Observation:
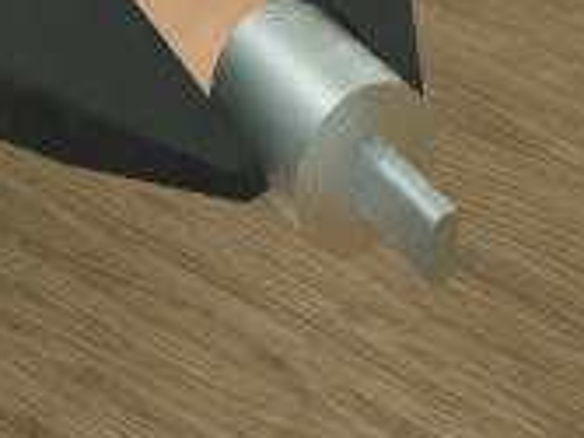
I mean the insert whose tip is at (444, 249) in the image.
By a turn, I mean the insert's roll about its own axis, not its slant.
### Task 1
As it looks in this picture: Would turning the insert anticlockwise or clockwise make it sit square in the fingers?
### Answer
anticlockwise
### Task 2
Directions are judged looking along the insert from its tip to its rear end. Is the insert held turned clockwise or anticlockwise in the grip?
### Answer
clockwise
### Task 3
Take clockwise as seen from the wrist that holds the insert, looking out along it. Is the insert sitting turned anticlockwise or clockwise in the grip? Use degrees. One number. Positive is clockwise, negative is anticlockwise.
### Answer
-16.1
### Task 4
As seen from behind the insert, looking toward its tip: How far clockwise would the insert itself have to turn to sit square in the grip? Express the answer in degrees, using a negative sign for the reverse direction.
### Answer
16.1
